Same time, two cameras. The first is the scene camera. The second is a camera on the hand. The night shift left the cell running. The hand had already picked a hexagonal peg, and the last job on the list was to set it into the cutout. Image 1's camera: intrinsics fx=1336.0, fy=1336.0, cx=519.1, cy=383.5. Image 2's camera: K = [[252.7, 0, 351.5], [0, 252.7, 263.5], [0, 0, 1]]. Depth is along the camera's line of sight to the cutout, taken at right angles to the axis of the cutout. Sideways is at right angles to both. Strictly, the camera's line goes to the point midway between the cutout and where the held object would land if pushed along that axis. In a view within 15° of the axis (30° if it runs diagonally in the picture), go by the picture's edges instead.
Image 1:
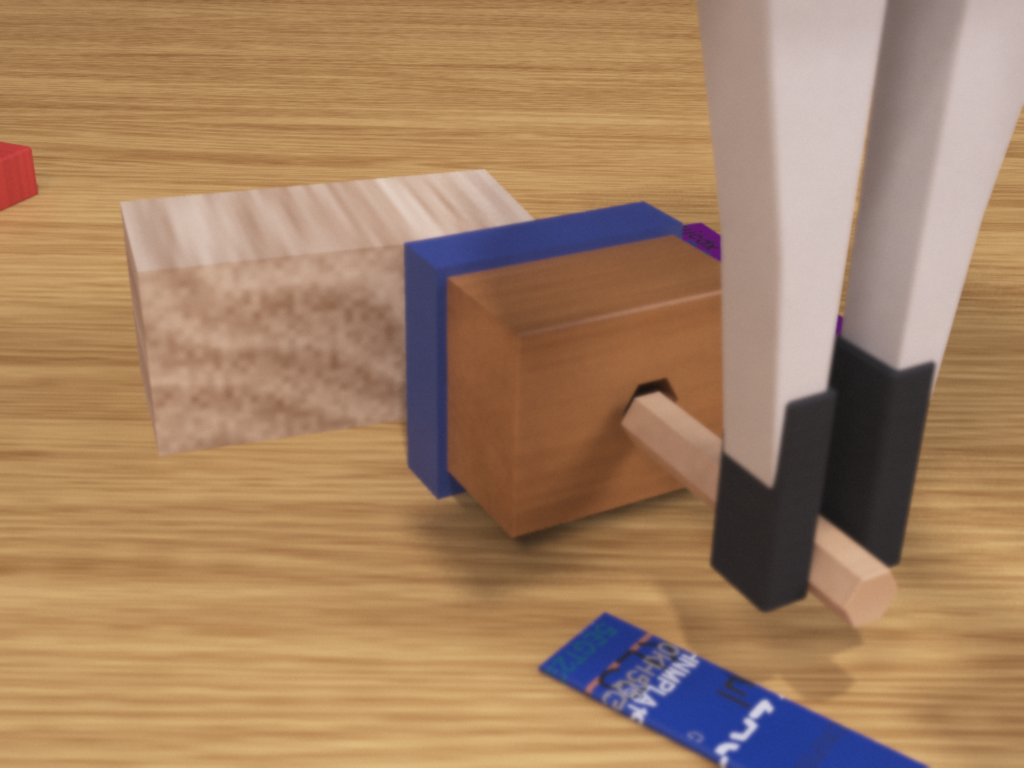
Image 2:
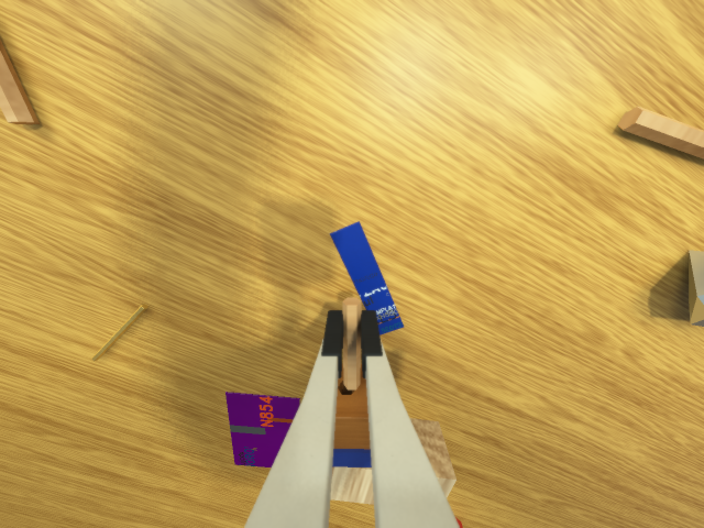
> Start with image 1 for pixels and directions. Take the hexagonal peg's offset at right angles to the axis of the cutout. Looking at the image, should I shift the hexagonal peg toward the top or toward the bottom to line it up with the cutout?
Shift it toward the top of the image.
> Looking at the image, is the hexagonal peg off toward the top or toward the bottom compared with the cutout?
It's off toward the bottom of the image.
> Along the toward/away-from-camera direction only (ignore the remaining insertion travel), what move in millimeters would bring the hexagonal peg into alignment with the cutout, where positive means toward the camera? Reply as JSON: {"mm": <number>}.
{"mm": -2.3}
